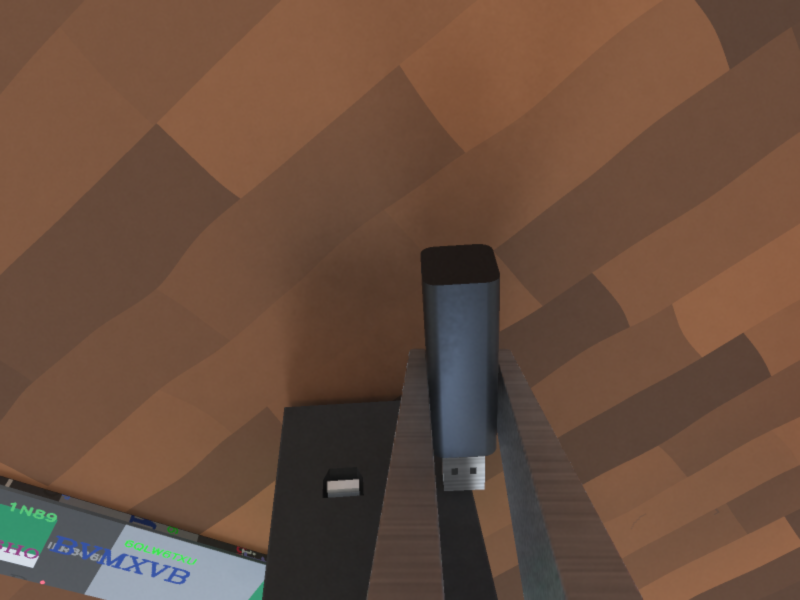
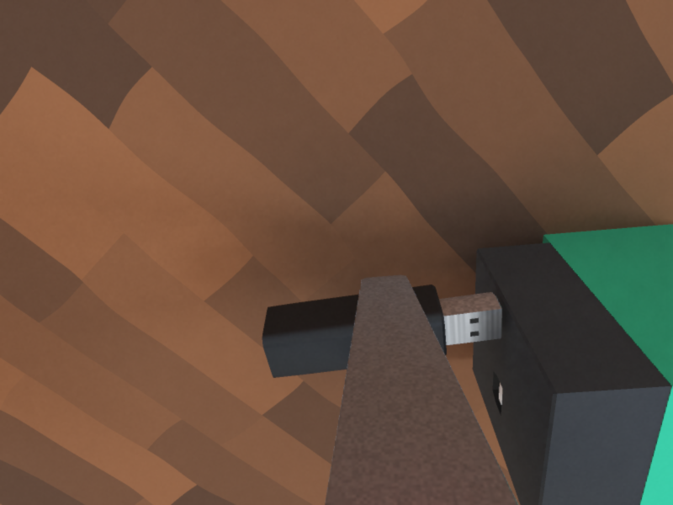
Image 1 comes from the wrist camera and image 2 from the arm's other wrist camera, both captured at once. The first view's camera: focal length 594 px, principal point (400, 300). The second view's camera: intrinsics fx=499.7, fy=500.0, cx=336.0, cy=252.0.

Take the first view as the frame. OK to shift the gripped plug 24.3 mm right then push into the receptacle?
No. That move goes the wrong way. Tilt the gripped plug's tail end 4 degrees right, pivoting on its tip. Roll it 5 degrees counterclockwise, as seen from its tail end. Shift the gripped plug 24.3 mm left. Then push it straight in.
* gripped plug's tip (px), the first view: (462, 476)
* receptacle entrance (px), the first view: (343, 481)
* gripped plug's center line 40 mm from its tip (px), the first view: (459, 311)
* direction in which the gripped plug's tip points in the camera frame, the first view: [0.07, 0.85, 0.53]
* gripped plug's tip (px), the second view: (497, 312)
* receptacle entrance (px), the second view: (497, 391)
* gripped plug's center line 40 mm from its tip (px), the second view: (312, 336)
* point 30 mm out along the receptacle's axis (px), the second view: (371, 399)
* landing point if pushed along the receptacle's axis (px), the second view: (505, 311)
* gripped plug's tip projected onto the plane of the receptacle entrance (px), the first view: (462, 482)
